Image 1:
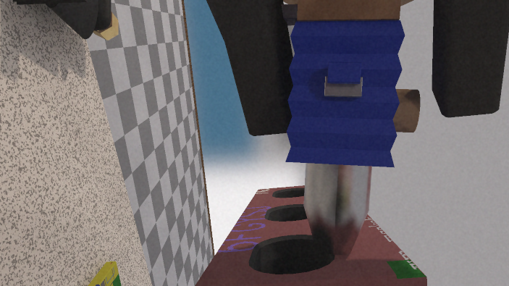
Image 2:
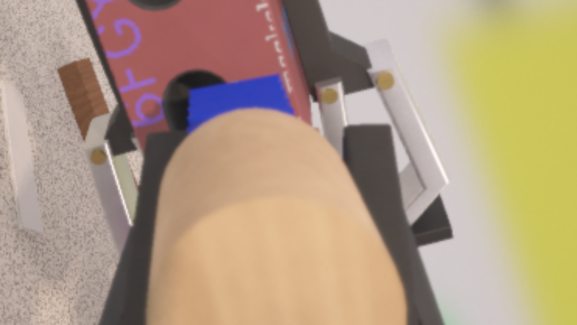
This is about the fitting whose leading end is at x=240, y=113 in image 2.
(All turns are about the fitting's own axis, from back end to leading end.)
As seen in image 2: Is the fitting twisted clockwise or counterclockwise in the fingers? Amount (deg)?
Counterclockwise, 6°
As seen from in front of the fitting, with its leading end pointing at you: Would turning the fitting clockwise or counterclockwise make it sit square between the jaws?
Counterclockwise
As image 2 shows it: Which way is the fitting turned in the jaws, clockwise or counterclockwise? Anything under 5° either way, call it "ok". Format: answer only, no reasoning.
Counterclockwise
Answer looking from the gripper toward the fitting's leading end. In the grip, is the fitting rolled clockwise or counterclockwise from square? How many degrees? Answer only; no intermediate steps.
Counterclockwise, 6°
